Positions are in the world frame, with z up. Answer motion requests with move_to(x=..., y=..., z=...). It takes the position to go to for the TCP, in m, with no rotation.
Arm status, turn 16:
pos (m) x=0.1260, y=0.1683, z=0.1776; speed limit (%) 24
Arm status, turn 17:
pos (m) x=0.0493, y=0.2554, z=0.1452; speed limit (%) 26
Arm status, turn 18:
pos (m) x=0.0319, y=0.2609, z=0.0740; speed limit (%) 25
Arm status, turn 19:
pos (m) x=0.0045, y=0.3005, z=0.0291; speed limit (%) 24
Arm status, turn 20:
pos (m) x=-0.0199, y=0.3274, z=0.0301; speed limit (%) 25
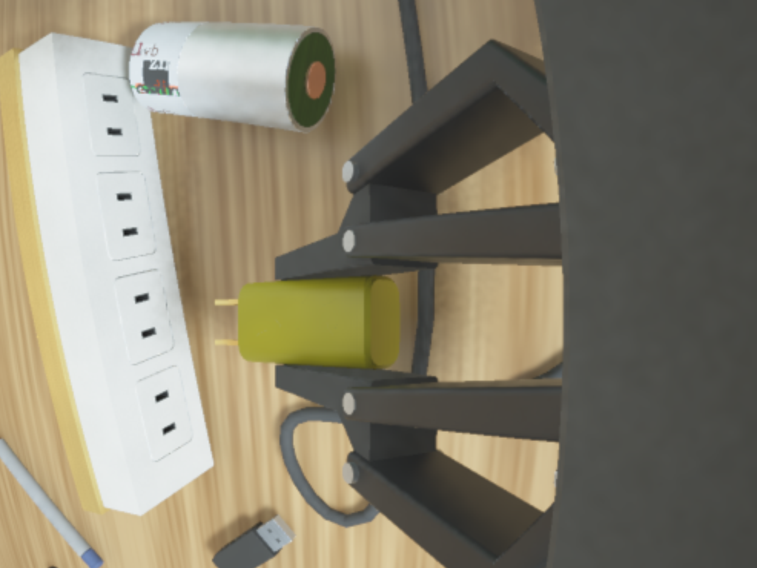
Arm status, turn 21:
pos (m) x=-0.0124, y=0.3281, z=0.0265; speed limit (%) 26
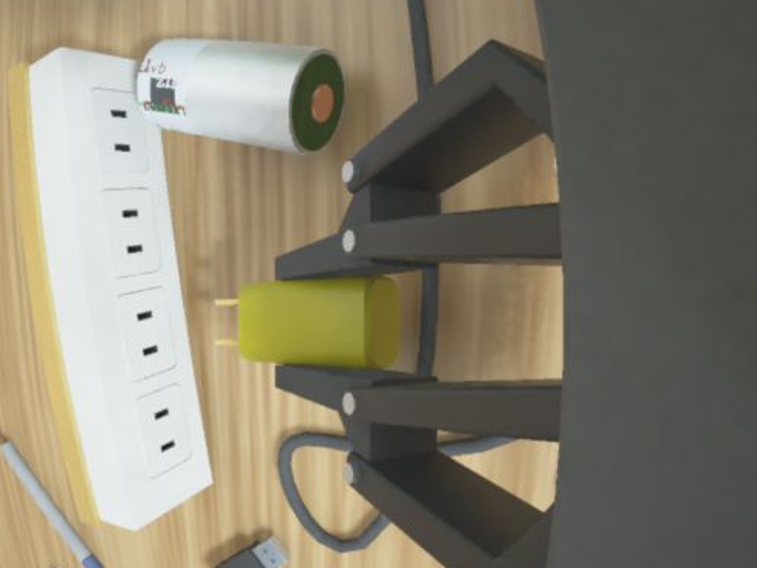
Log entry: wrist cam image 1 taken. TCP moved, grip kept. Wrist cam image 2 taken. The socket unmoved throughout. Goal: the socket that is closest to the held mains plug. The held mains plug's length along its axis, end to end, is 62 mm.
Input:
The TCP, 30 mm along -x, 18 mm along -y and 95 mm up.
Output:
move_to(x=-0.0424, y=0.3101, z=0.1215)
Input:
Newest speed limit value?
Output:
26%
